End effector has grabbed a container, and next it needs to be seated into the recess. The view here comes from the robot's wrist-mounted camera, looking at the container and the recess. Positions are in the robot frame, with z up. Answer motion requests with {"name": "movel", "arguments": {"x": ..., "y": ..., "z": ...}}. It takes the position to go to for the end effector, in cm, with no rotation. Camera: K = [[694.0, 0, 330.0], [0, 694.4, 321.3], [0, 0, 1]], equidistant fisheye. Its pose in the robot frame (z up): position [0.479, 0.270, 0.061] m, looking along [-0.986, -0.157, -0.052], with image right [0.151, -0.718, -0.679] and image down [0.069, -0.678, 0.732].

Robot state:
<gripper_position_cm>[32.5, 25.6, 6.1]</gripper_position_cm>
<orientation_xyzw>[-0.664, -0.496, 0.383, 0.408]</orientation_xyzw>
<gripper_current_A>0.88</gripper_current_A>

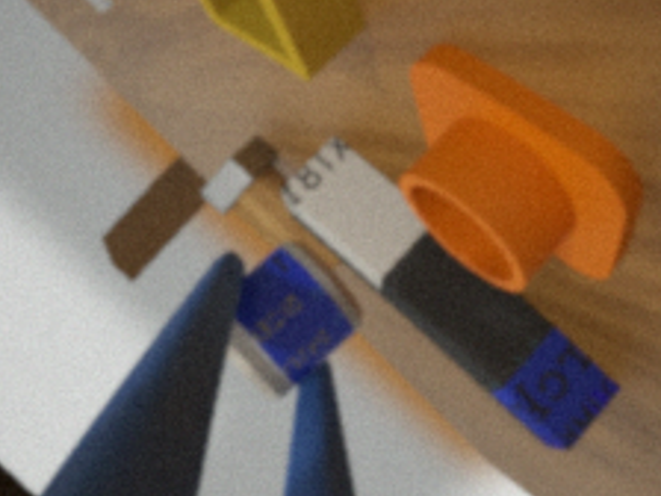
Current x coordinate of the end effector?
32.5

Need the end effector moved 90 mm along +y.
{"name": "movel", "arguments": {"x": 32.5, "y": 34.6, "z": 6.1}}

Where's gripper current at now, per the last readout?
0.88 A
